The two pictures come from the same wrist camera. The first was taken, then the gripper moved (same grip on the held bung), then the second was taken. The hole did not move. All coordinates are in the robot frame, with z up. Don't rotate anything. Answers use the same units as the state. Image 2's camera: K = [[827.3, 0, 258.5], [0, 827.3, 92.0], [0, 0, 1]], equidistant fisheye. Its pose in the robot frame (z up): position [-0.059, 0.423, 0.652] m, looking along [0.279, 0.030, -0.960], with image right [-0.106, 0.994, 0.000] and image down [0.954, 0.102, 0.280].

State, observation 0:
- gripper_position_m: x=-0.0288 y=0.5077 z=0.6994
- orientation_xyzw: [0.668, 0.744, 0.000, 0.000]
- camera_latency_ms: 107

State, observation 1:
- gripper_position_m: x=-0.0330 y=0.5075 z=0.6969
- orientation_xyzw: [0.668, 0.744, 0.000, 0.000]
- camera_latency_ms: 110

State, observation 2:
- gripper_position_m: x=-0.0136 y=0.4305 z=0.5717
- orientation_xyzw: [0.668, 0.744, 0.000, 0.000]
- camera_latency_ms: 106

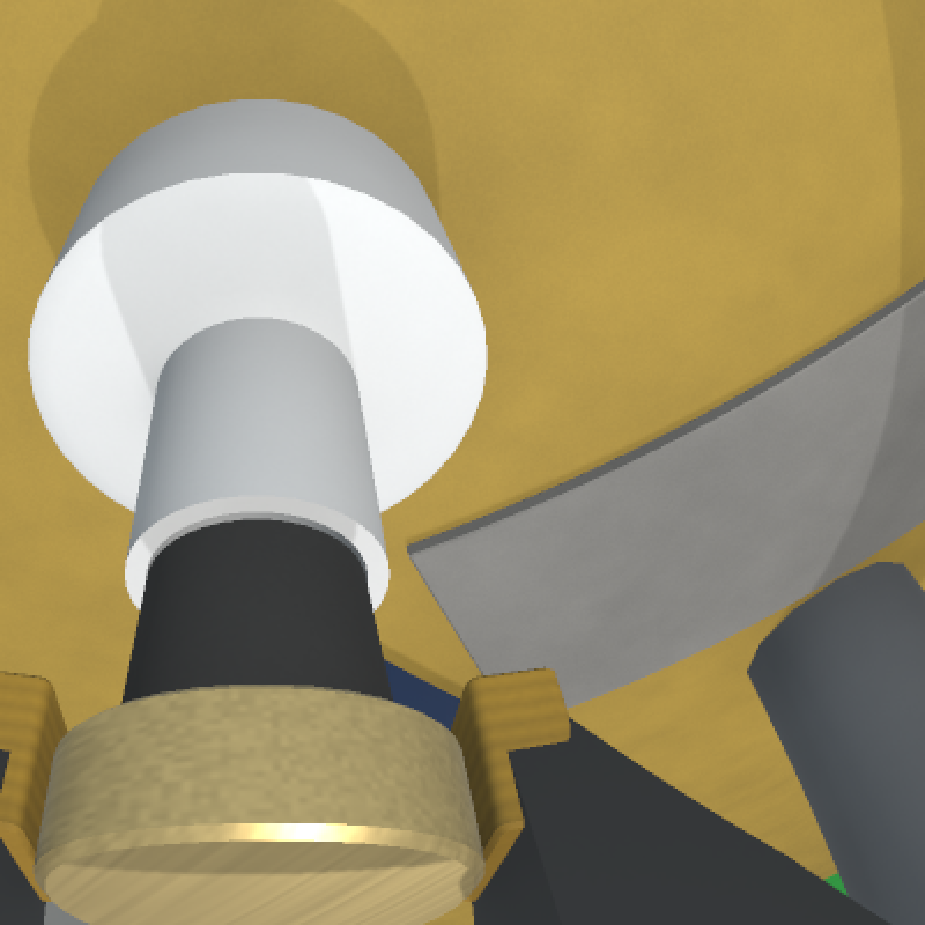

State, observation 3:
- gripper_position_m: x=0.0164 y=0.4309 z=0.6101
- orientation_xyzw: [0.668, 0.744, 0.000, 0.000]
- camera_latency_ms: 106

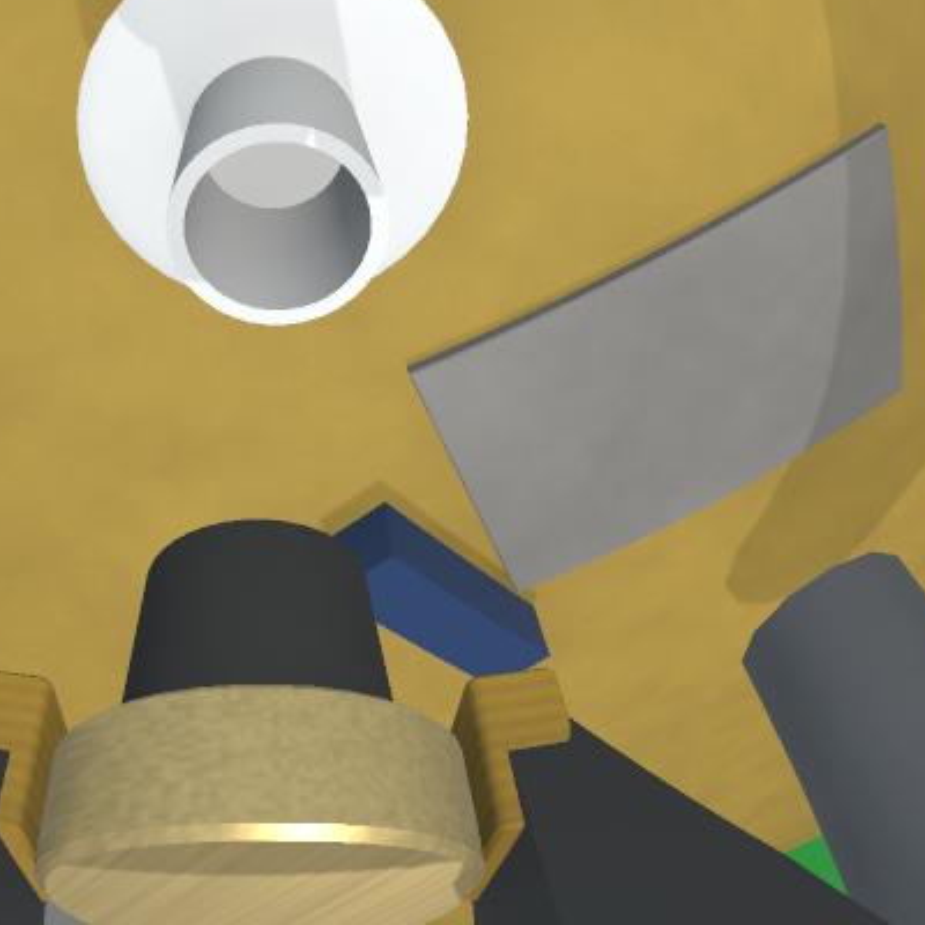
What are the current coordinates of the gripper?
x=0.0164 y=0.4309 z=0.6101

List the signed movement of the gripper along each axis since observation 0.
x=0.0452 y=-0.0768 z=-0.0893

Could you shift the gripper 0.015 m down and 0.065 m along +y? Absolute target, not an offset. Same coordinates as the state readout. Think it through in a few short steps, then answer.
Now at x=0.0164 y=0.4309 z=0.6101
Move by x=0.0000 y=0.0650 z=-0.0150
x: 0.0164 + 0.0000 = 0.0164
y: 0.4309 + 0.0650 = 0.4959
z: 0.6101 - 0.0150 = 0.5951
=> x=0.0164 y=0.4959 z=0.5951

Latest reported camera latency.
106 ms
